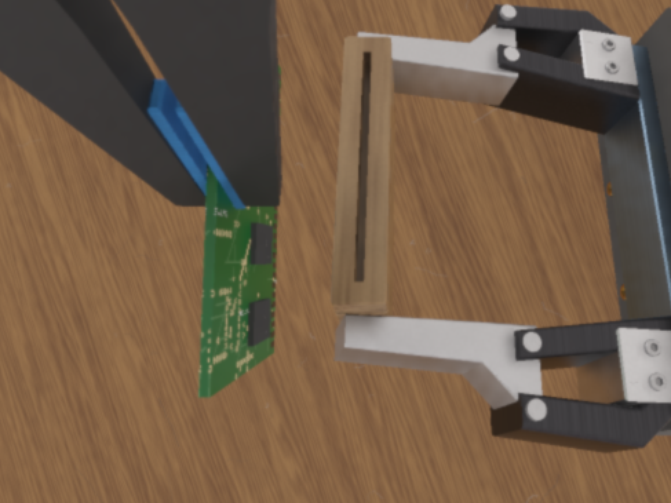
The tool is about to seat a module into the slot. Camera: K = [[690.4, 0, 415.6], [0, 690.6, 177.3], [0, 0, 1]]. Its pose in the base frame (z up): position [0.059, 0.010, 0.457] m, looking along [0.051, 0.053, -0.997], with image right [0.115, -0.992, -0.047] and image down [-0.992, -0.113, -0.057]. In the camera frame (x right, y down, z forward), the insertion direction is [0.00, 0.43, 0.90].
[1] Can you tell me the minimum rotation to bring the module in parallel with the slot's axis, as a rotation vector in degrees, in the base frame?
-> [-3, 18, 1]
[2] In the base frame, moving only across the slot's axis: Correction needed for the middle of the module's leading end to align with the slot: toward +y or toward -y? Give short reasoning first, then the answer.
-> Move to the right ≈ 22.2 mm, along [0.39, -0.91, -0.16]
Move further from the camera ≈ 11.4 mm, along [0.84, 0.42, -0.34]
y: 22.2 × -0.91 + 11.4 × 0.42 = -15.4 mm
So: -y
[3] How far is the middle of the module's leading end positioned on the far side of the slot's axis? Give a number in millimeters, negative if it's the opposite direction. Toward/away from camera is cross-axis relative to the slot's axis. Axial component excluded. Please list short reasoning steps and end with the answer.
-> Leading end at [274, 207], slot at [363, 157]
Gap along the axis ≈ 11.6 mm
Pushed straight in, it lands at [283, 227]
Its miss has a component of 44.4 px nearer to the camera
Scale that way ≈ 3.89 px/mm
Offset = 44.4 / 3.89 = 11.4 mm
So: -11.4
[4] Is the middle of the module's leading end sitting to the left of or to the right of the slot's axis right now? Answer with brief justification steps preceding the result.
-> Leading end at [274, 207], slot at [363, 157]
Gap along the axis ≈ 11.6 mm
Pushed straight in, it lands at [283, 227]
Its miss has a component of 96.2 px to the left
Scale that way ≈ 4.34 px/mm
Offset = 96.2 / 4.34 = 22.2 mm
So: left
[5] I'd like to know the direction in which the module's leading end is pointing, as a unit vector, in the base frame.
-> [-0.07, 0.05, -1.00]
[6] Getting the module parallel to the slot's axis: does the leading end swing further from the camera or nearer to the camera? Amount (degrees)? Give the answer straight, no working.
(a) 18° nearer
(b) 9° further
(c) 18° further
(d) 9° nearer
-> a
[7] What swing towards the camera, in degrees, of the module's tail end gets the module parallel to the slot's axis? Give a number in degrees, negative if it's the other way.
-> -18
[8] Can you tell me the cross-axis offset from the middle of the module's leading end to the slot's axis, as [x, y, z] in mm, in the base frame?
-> [18.3, -15.2, -7.4]
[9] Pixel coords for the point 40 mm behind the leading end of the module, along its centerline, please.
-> [223, 188]
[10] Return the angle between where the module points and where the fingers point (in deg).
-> 18°
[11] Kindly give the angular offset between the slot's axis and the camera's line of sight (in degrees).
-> 27°
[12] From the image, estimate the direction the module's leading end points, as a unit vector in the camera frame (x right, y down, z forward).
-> [-0.01, 0.12, 0.99]
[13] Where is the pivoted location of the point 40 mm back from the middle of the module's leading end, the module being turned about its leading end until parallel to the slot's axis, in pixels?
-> [227, 110]
